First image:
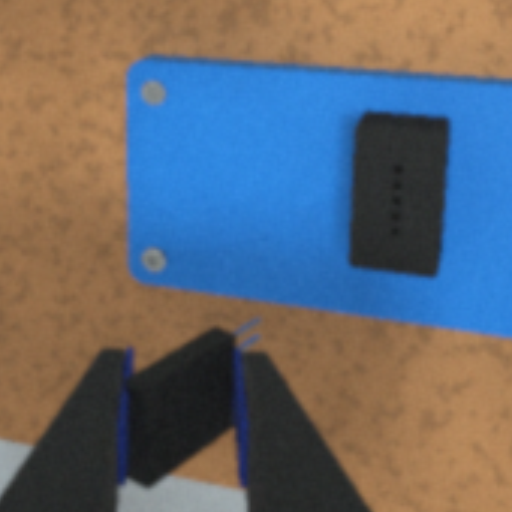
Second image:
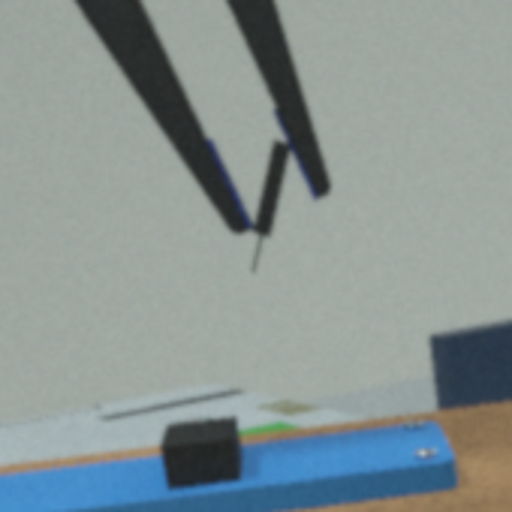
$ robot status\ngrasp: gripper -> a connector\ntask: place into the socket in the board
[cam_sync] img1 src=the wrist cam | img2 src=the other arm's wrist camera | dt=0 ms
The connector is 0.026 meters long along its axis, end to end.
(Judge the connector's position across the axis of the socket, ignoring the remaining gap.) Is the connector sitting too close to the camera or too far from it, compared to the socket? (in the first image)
Too far
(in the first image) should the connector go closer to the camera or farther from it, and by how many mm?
closer to the camera, 19 mm
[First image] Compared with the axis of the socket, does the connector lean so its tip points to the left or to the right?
right
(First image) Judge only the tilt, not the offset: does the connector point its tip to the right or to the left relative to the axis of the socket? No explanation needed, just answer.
right
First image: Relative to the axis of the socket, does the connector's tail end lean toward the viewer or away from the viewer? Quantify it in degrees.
8.7 deg away
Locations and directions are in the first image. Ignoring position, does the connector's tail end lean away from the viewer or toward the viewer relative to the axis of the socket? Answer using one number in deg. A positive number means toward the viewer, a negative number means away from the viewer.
-8.7
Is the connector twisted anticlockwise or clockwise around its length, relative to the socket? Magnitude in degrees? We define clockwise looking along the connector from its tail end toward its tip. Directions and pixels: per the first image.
0.0 deg
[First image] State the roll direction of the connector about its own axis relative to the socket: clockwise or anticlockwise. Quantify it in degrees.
0.0 deg
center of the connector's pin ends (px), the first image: (258, 353)
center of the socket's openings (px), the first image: (396, 201)
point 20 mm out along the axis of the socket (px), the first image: (379, 247)
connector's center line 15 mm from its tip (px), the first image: (190, 398)
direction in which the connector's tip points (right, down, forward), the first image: [0.66, -0.20, 0.72]
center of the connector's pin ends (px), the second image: (253, 270)
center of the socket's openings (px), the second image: (199, 430)
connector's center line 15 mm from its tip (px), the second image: (270, 196)
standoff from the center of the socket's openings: 28 mm
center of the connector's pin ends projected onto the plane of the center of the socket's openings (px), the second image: (275, 408)
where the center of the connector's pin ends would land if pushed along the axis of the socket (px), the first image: (299, 275)
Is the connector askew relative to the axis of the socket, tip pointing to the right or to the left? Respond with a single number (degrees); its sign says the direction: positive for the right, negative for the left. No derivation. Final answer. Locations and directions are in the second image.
-21.7
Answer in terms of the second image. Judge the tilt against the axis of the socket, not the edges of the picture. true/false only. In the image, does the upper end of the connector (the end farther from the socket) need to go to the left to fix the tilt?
true
